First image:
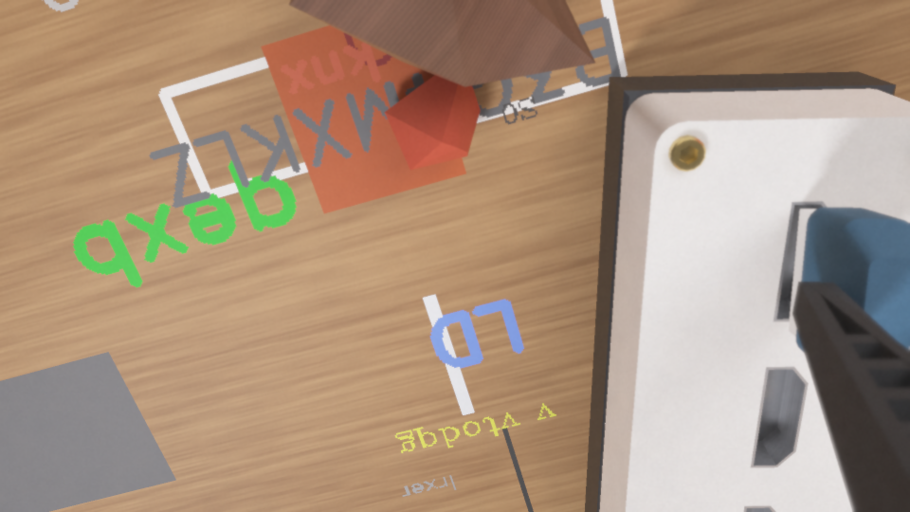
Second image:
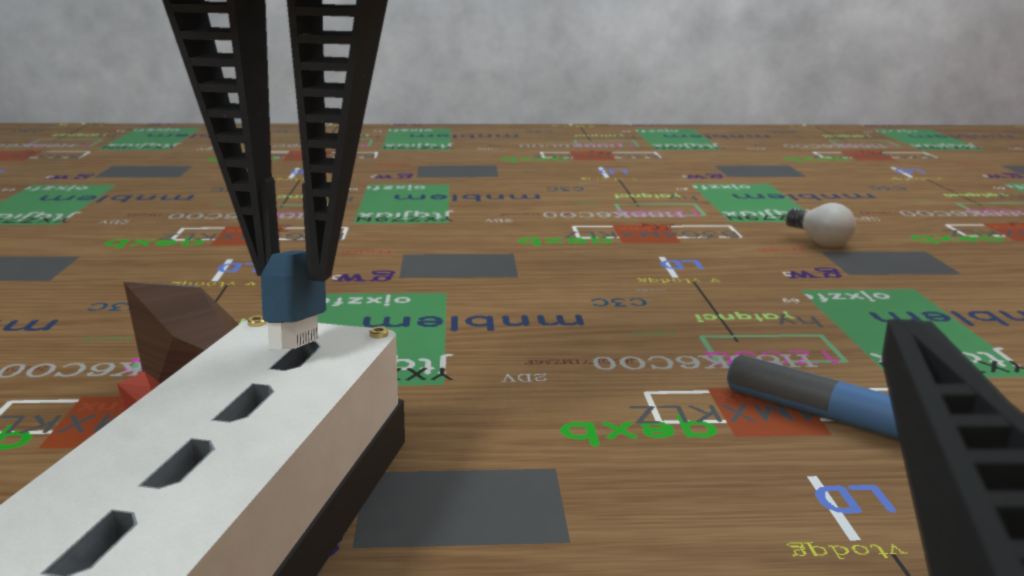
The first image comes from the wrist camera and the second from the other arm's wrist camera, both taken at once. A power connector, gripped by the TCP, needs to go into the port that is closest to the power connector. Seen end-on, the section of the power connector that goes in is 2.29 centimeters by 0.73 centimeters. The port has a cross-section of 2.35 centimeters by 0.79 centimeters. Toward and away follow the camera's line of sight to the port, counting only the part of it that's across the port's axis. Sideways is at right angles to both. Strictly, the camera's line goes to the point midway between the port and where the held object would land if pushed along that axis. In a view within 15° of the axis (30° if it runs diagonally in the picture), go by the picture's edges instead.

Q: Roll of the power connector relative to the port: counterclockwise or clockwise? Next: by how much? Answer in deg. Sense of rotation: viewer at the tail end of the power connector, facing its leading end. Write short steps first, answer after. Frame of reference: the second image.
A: Across its leading end, its midline runs from (286, 343) to (307, 343)
Matched to the port, that would run from (285, 343) to (307, 343)
So it's rolled about 1° clockwise
Answer: 1° clockwise
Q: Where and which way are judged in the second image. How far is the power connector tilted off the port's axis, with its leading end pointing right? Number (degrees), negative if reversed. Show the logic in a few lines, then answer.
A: Leading end at (296, 343)
20 mm back along its center line: (294, 280)
If it were straight, that would be at (292, 283)
The difference has a component of 1.7 px right
At about 3.32 px/mm, that's 1.7 / 3.32 = 0.5 mm
Its tail end leans asin(0.5 / 20) = 1° that way, so its leading end points left
Answer: -1
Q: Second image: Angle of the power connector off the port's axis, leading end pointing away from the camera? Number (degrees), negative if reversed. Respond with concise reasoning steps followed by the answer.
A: If it were straight, the power connector would be seen about 68° from end-on
It's seen about 80° from end-on
Its tail end leans 80 - 68 = 12° farther from the camera, so its leading end points closer to the camera
Answer: -12
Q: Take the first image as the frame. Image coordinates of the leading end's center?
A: (814, 271)
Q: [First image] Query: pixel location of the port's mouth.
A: (806, 263)
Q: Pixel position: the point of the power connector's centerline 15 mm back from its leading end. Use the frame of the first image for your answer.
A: (849, 290)
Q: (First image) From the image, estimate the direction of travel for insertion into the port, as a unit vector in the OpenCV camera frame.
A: [0.00, -0.39, 0.92]
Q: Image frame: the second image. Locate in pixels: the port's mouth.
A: (297, 355)
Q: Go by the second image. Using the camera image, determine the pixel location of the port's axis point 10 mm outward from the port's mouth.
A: (295, 325)
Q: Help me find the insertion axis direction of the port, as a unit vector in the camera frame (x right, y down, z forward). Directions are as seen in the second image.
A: [-0.01, 0.94, 0.33]
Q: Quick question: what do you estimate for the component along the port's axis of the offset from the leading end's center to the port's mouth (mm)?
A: 3.9
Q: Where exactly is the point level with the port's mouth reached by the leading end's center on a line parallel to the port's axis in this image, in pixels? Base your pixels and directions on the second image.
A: (297, 354)
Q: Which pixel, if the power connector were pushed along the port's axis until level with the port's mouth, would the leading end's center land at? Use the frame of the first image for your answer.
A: (805, 262)
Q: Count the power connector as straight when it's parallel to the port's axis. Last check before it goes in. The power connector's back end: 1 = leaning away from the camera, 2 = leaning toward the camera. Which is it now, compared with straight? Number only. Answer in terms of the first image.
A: 2
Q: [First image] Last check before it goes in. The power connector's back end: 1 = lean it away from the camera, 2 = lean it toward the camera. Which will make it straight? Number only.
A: 1
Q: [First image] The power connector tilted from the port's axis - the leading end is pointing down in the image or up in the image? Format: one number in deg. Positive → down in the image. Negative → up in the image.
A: 6
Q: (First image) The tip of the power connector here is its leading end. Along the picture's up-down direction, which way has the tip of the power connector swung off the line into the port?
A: Downward
